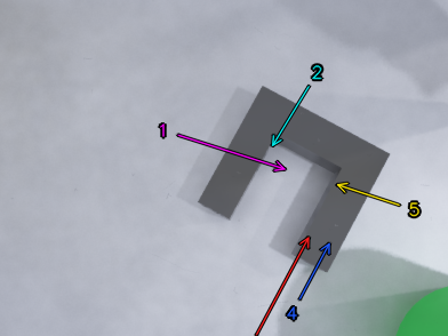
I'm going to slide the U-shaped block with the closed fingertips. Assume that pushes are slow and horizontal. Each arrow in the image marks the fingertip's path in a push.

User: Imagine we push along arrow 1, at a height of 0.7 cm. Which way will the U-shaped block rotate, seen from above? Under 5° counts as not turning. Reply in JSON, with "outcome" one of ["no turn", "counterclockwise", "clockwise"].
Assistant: {"outcome": "no turn"}
